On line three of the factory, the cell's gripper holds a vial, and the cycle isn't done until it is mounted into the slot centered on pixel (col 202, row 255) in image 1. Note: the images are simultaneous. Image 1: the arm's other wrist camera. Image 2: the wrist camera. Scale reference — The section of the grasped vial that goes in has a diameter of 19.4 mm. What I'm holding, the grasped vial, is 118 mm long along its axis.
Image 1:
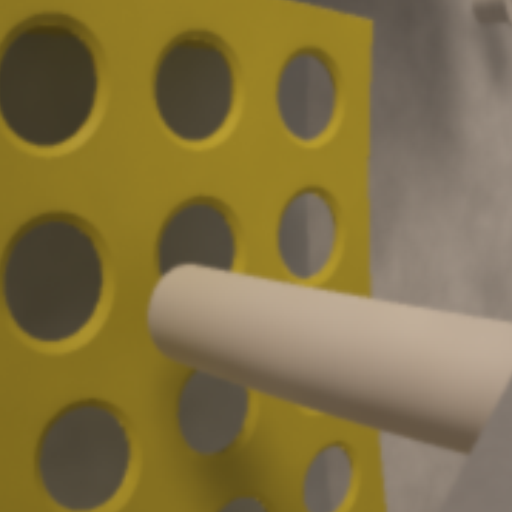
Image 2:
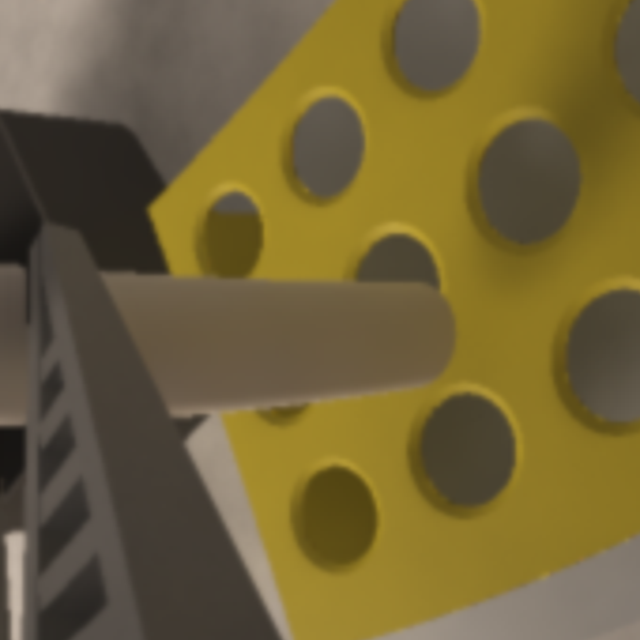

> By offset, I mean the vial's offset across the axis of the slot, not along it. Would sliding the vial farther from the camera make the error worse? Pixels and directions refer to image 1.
No

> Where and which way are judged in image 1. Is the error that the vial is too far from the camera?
No

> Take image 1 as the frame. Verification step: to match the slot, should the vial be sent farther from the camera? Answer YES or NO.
YES

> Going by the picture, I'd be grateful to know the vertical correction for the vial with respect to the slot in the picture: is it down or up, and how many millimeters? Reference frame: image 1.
Up, 12 mm

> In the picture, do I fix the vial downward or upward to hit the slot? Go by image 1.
Fix it upward in the picture.

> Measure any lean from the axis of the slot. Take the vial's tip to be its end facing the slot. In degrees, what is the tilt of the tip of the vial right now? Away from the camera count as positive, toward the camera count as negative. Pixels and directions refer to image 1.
-2°

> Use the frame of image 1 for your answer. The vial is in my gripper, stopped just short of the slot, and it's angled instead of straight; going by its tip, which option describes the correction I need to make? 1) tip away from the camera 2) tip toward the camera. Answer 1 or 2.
1
